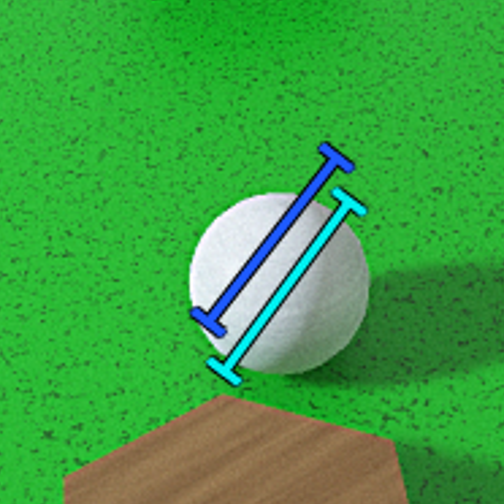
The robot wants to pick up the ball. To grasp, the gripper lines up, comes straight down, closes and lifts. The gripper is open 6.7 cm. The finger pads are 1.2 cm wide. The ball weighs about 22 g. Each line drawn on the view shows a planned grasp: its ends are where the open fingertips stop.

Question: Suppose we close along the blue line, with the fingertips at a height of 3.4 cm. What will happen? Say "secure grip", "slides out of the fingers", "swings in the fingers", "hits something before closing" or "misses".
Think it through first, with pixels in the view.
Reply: Open fingertips: (208, 322) and (336, 157)
Way in: clear.
The fingers overlap it by 0.7 cm from their tips.
They meet a corner or a slope.
That's too steep for friction to hold.
Answer: slides out of the fingers
